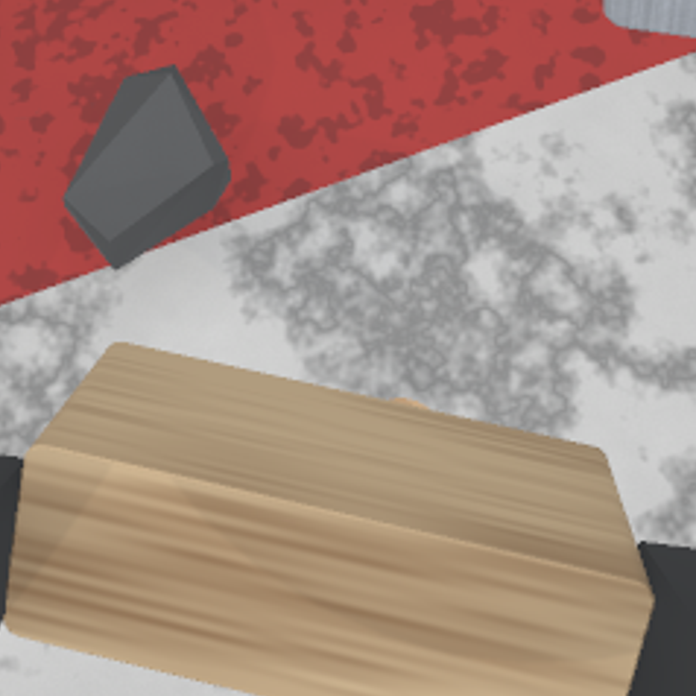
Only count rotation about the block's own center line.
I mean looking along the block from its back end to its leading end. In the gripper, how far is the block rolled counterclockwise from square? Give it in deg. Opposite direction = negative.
-4
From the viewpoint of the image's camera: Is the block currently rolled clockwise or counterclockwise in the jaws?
Clockwise
